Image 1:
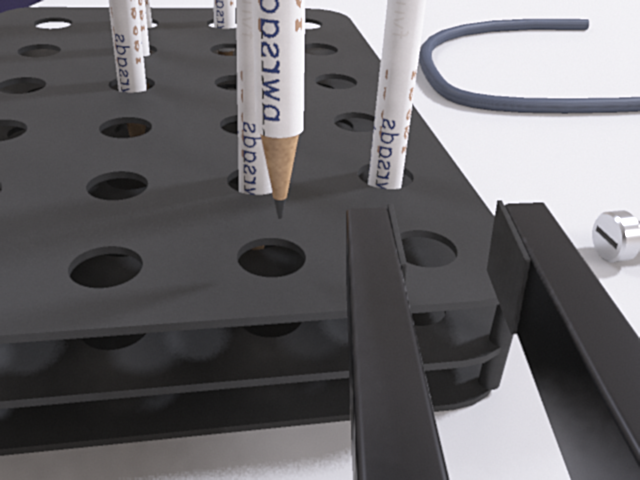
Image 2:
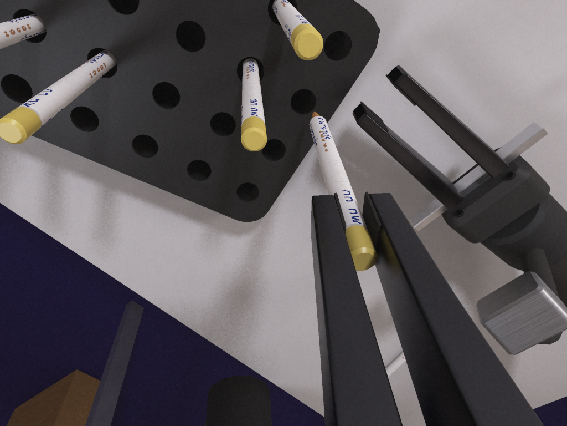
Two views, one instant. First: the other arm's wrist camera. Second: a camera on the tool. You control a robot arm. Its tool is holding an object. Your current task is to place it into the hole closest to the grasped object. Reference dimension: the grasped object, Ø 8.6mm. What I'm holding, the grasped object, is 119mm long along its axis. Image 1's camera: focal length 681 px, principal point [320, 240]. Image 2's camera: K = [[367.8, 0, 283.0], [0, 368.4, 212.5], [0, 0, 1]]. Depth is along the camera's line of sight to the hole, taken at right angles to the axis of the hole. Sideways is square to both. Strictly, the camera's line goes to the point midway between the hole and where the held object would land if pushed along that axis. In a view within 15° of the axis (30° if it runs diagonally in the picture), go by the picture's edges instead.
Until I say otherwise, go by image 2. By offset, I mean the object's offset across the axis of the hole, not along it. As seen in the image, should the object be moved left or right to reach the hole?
Left

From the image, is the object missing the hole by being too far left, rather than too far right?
No

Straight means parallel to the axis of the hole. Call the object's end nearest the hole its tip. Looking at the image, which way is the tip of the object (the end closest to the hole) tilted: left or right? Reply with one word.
right

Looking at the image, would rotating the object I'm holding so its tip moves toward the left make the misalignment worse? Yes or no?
No

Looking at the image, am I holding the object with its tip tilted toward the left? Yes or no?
No

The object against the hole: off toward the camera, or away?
away
